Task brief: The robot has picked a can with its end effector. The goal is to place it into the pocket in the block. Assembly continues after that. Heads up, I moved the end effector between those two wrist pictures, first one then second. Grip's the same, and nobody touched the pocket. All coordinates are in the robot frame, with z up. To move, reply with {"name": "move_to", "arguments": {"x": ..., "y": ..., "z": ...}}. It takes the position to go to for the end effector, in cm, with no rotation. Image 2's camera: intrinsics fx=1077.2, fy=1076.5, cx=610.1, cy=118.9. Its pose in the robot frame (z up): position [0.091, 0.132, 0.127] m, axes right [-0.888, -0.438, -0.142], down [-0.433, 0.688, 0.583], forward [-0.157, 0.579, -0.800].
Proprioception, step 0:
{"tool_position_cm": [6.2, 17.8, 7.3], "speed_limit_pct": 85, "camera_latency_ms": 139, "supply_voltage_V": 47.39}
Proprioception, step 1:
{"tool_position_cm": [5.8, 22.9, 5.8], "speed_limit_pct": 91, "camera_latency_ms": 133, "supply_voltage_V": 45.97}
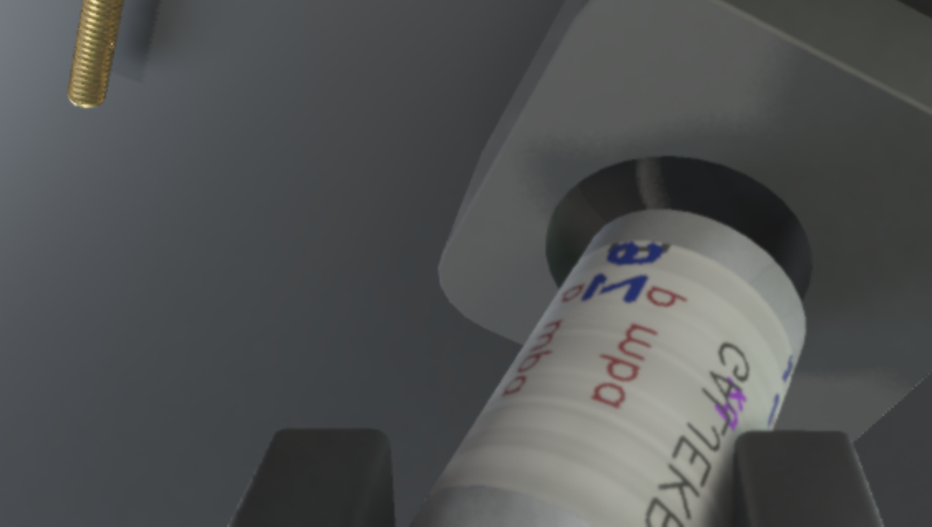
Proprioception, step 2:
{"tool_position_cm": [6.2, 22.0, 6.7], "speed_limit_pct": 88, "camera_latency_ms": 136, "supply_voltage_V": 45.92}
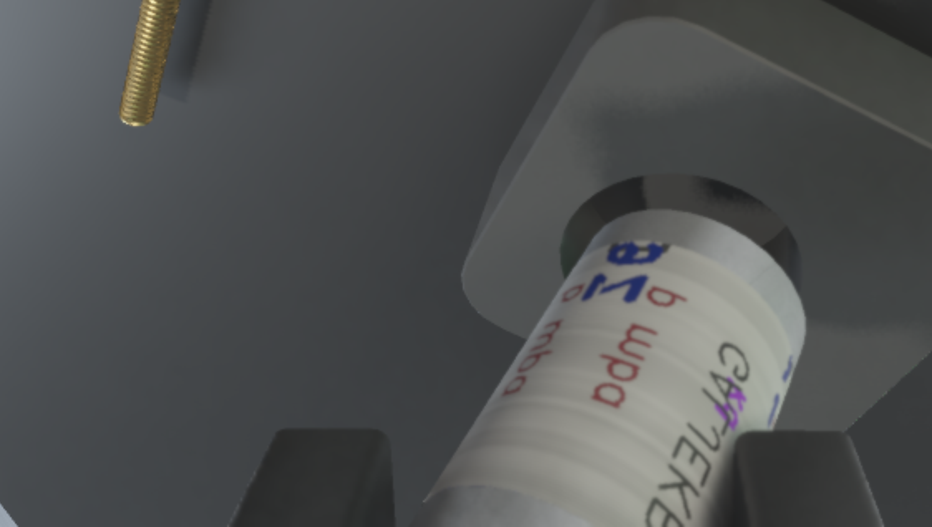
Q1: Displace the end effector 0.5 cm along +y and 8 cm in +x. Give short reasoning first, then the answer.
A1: Now at [6.2, 22.0, 6.7]
Move by [8.0, 0.5, 0.0]
x: 6.2 + 8.0 = 14.2
y: 22.0 + 0.5 = 22.5
z: 6.7 + 0.0 = 6.7
So: {"name": "move_to", "arguments": {"x": 14.2, "y": 22.5, "z": 6.7}}
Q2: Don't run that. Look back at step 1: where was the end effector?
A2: [5.8, 22.9, 5.8]
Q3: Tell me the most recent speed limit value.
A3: 88%
